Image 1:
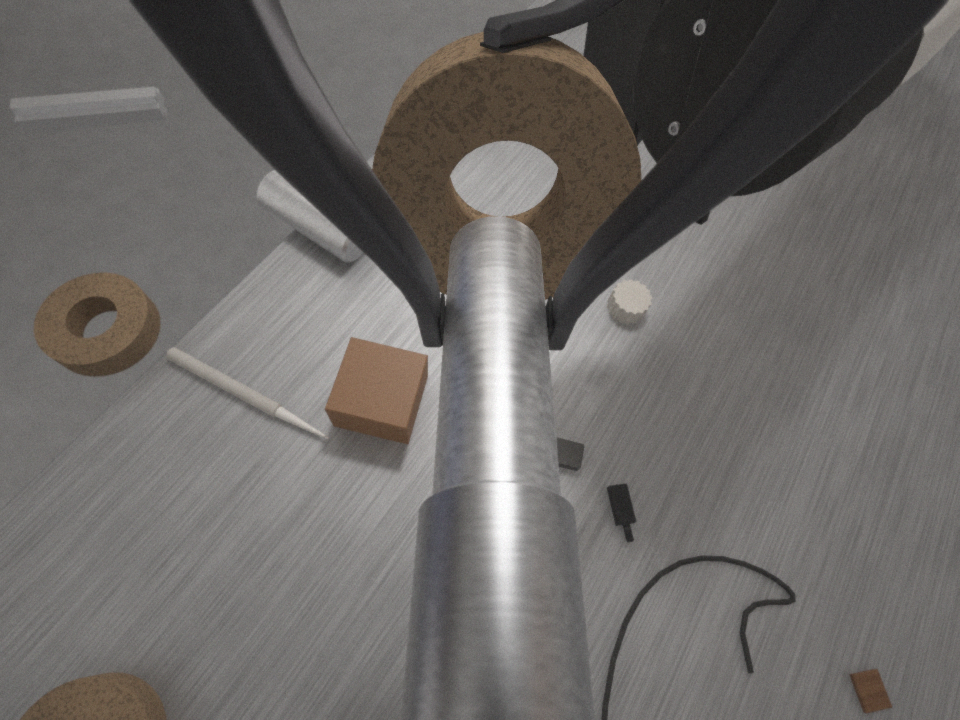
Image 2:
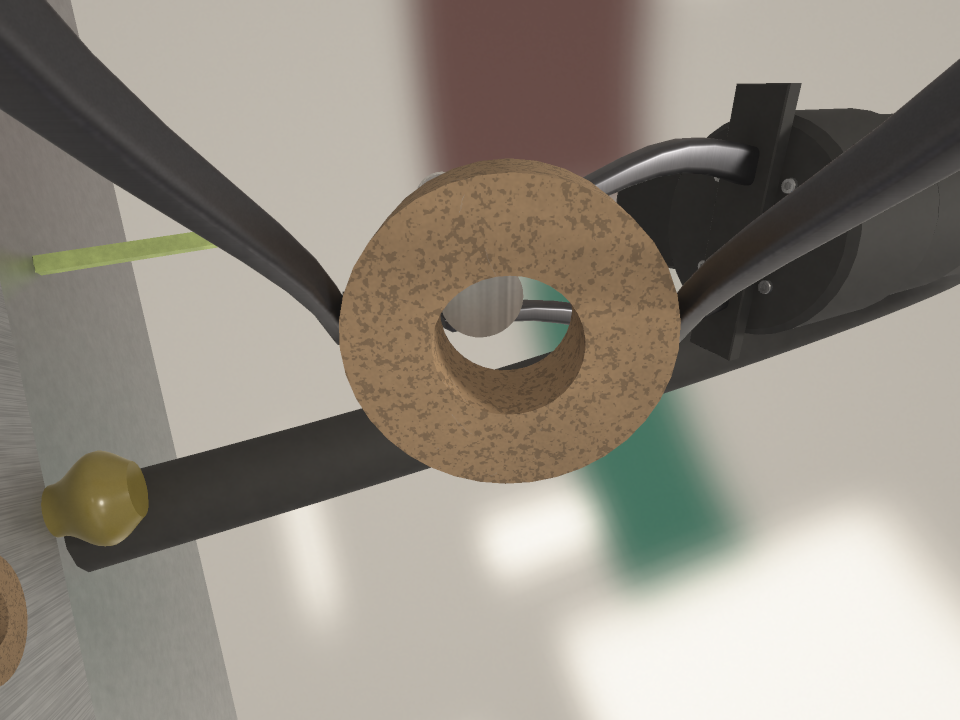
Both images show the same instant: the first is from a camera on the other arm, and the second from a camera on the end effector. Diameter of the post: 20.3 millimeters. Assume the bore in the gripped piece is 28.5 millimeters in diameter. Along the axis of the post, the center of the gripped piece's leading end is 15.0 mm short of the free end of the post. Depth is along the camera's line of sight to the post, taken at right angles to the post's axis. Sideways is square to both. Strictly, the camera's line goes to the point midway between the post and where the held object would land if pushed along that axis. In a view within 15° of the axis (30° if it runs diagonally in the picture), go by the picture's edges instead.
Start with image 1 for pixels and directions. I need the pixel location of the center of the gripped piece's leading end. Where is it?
(505, 201)

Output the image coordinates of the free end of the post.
(495, 253)

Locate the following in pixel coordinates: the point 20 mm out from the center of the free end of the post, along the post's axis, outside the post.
(494, 199)

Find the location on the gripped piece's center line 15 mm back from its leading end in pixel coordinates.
(503, 173)

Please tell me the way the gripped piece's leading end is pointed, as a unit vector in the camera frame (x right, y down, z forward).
[-0.01, 0.69, -0.73]

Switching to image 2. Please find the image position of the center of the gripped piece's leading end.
(505, 311)

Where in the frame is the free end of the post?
(482, 299)

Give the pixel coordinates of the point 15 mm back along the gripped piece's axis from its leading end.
(507, 340)

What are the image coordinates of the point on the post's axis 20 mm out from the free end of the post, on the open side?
(495, 331)

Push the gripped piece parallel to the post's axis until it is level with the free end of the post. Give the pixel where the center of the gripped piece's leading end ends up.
(494, 289)

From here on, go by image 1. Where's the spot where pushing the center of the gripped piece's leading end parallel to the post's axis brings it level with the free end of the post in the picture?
(506, 243)

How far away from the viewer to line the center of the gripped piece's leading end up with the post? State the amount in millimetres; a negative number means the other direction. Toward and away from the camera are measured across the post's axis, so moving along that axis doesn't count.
3

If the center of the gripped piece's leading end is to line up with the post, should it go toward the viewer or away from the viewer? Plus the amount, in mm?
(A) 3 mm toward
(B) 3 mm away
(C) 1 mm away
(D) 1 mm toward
B

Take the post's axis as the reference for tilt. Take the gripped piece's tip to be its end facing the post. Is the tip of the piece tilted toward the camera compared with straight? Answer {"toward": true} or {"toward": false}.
{"toward": true}

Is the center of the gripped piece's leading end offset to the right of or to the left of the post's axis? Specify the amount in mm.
Right, 3 mm
